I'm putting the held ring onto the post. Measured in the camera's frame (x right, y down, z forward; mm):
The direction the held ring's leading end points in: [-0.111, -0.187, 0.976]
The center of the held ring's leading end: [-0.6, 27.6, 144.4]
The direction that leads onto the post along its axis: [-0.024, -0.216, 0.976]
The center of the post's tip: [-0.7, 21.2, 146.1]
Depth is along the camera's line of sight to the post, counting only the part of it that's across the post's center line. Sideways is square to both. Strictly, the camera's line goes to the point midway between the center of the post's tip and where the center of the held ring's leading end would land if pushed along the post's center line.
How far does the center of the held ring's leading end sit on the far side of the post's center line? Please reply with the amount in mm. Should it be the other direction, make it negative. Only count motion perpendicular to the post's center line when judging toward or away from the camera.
+5.9
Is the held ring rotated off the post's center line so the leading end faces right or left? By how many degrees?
Left, 5.1°
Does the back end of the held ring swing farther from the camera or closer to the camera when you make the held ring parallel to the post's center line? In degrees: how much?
Farther, 1.4°
